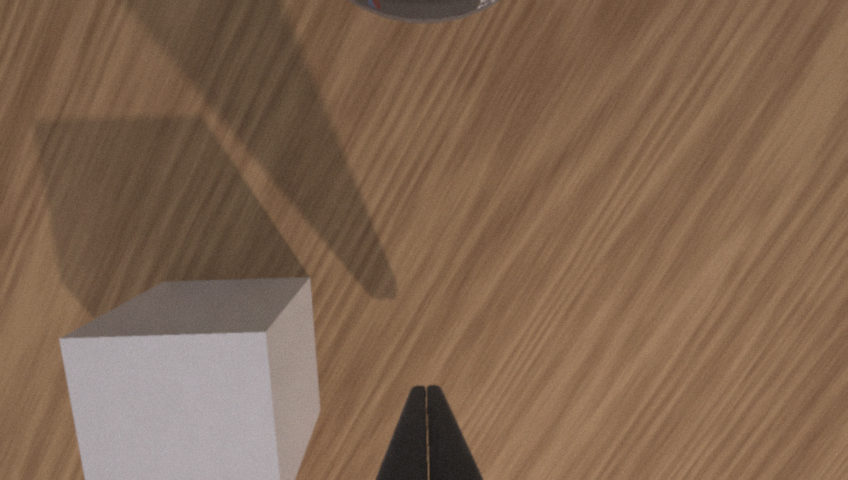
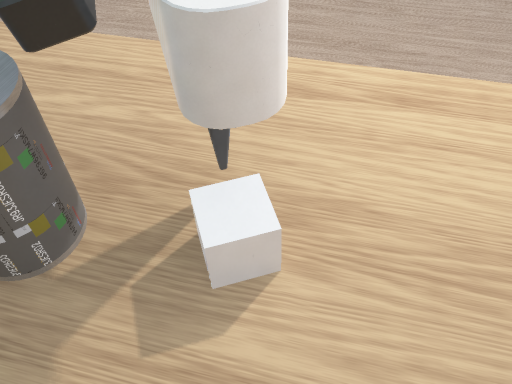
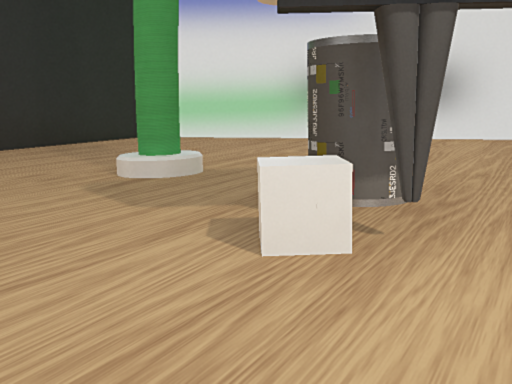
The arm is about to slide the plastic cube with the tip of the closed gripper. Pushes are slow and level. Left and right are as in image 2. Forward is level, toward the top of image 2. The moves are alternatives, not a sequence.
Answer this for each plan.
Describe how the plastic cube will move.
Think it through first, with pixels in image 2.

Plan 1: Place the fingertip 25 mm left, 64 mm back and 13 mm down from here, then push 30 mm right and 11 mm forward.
Center of mass: (235, 231)
Path: (177, 263) to (229, 246)
The line of the push goes through the center of mass.
That leaves almost no lever to turn it.
Answer: It slides along with almost no turn.

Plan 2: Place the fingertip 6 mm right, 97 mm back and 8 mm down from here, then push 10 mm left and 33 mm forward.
Center of mass: (235, 231)
Path: (227, 311) to (212, 257)
Looking along the push, its line passes 16 mm left of the center of mass.
Pushing on the left turns it clockwise.
Answer: It slides, and turns clockwise by about 25° (seen from above).

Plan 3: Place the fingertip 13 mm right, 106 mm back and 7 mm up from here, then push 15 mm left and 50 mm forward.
Center of mass: (235, 231)
Path: (238, 314) to (214, 230)
Looking along the push, its line passes 12 mm left of the center of mass.
Pushing on the left turns it clockwise.
Answer: It slides, and turns clockwise by about 30° (seen from above).

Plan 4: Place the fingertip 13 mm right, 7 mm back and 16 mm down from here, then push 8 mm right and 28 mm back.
Center of mass: (235, 231)
Path: (244, 190) to (256, 225)
Looking along the push, its line passes 15 mm left of the center of mass.
Pushing on the left turns it clockwise.
Answer: It slides, and turns clockwise by about 20° (seen from above).

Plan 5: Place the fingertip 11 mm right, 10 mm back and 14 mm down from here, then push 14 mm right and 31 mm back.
Center of mass: (235, 231)
Path: (241, 192) to (263, 231)
Looking along the push, its line passes 19 mm left of the center of mass.
Pushing on the left turns it clockwise.
Answer: It slides, and turns clockwise by about 35° (seen from above).
